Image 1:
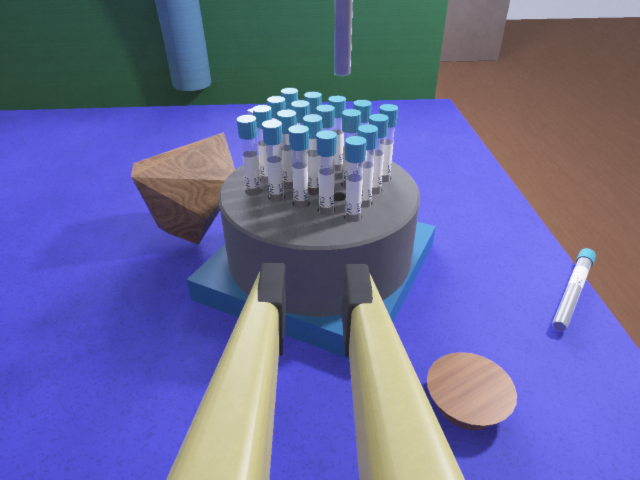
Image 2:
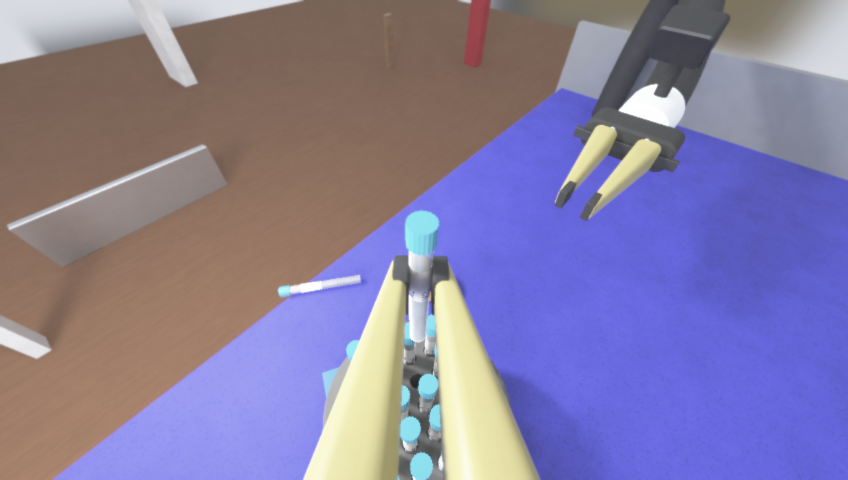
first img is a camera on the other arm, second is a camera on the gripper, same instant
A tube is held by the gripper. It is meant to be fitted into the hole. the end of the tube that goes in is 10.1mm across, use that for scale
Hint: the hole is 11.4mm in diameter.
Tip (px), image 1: (342, 73)
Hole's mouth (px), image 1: (338, 196)
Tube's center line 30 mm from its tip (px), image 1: (343, 20)
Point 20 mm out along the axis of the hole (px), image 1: (338, 171)
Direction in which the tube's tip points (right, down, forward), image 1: [0.01, 0.81, 0.59]
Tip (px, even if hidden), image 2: (418, 335)
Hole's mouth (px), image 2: (417, 381)
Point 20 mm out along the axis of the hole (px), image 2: (417, 372)
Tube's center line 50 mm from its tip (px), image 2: (419, 291)
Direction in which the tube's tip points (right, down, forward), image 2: [-0.03, 0.65, 0.76]
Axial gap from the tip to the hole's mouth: 86 mm
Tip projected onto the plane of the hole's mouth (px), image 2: (416, 379)
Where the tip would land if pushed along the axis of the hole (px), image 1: (339, 196)
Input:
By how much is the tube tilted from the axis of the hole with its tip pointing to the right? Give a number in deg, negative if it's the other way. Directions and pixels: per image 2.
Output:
0
